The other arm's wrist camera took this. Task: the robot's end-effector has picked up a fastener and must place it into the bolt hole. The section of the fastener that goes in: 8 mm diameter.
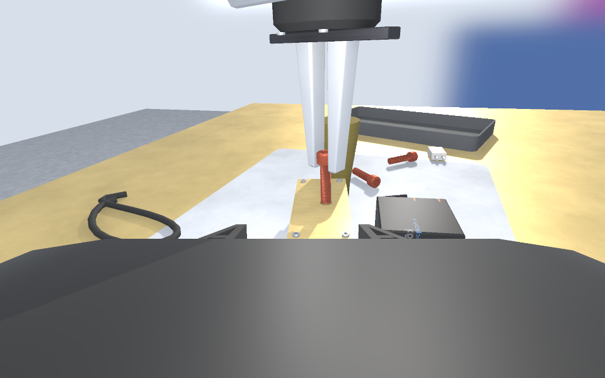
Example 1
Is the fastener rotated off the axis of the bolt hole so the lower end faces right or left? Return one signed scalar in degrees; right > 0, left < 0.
+1
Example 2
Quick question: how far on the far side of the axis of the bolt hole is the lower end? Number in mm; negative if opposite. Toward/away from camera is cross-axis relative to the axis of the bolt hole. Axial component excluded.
+0.2
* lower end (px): (326, 201)
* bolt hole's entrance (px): (325, 202)
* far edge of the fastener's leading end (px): (326, 199)
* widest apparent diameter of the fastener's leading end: 10 px
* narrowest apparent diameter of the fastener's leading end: 5 px
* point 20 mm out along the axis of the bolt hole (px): (325, 177)
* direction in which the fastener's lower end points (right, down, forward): [0.04, 0.91, 0.41]
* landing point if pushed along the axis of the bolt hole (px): (326, 202)
